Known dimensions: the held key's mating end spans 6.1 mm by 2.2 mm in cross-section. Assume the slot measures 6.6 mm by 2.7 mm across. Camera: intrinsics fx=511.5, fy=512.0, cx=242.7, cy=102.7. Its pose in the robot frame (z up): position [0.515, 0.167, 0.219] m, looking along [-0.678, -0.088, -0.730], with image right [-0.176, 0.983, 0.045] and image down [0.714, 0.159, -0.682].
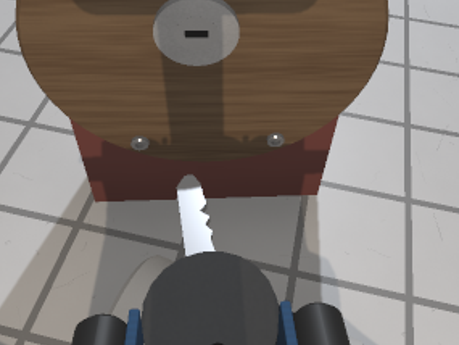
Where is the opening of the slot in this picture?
[196, 34]

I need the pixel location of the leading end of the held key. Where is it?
[188, 178]

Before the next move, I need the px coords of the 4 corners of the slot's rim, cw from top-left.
[184, 30], [208, 30], [208, 37], [184, 38]

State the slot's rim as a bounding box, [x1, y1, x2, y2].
[184, 30, 208, 38]

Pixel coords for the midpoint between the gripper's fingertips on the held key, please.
[211, 333]

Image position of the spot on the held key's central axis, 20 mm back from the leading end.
[201, 255]

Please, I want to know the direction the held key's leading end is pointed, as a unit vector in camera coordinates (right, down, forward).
[-0.20, -0.67, 0.72]

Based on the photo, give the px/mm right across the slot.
3.6

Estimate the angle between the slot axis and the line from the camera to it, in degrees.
39

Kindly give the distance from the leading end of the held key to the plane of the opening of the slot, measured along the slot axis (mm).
44.7

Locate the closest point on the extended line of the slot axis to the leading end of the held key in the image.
[197, 163]

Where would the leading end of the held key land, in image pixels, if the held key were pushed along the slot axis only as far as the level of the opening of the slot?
[189, 48]

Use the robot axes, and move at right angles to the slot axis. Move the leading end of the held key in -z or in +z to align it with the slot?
+z

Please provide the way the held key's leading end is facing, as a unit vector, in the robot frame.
[-0.93, -0.36, -0.08]

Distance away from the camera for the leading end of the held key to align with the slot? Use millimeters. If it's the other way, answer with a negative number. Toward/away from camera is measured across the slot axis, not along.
-5.5

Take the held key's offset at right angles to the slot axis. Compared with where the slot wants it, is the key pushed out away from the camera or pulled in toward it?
Pushed out

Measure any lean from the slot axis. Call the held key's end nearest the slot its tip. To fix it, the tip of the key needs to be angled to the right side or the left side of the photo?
It needs to be angled to the right side.

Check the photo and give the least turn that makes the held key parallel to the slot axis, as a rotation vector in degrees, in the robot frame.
[-1, 4, -8]

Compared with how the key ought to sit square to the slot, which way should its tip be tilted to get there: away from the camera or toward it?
Toward it

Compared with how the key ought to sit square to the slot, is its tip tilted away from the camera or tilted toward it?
Away from the camera

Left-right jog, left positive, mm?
-1.9 mm
